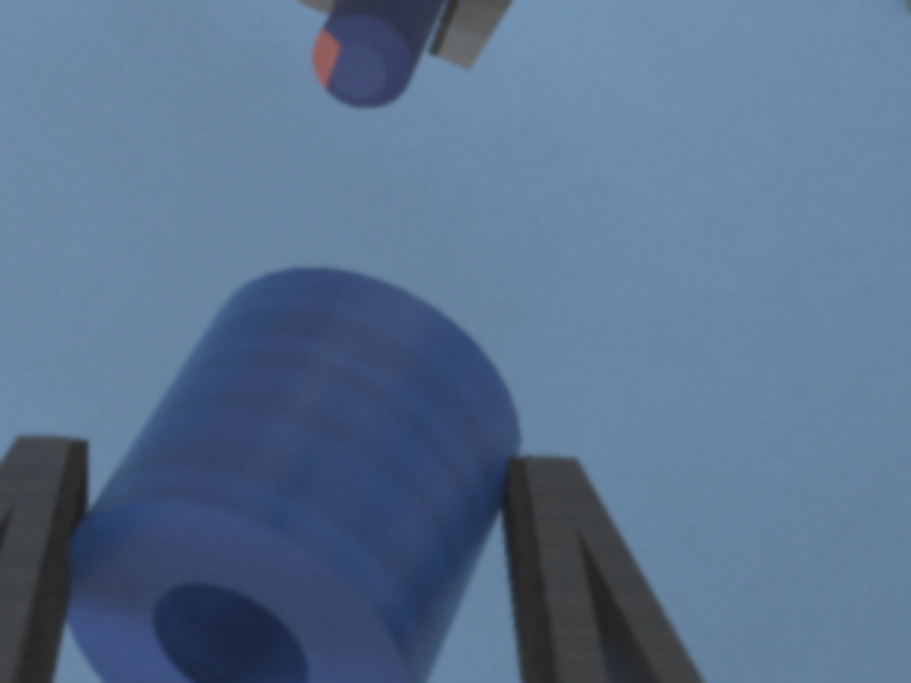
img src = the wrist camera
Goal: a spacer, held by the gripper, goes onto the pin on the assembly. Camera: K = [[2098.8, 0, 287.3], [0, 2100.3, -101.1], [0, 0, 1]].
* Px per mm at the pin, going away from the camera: 11.5
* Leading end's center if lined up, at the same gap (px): [206, 371]
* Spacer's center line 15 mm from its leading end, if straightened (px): [300, 563]
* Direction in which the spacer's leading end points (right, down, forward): [0.38, -0.47, 0.80]
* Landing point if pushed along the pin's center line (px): [476, 89]
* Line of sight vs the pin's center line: 28 degrees
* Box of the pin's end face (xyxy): [328, 44, 386, 98]
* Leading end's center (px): [361, 399]
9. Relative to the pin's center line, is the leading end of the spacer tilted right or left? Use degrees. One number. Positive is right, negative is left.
5
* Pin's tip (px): [357, 71]
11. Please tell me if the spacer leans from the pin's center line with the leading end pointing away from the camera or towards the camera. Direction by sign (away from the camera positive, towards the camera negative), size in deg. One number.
-12
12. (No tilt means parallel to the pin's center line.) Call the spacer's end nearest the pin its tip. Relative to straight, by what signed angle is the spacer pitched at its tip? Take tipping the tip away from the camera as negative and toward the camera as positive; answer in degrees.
+12°
